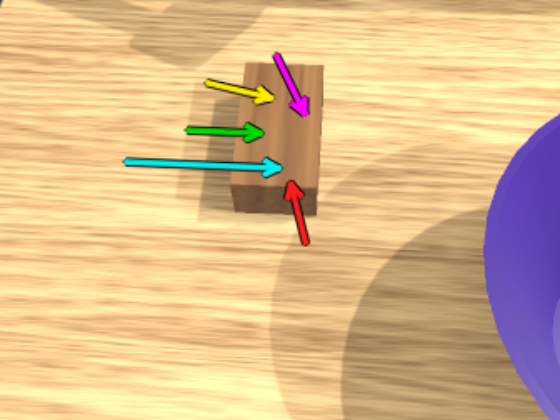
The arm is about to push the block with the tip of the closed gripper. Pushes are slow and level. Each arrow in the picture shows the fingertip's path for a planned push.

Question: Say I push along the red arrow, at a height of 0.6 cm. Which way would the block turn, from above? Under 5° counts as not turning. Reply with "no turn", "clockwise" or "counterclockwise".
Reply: no turn
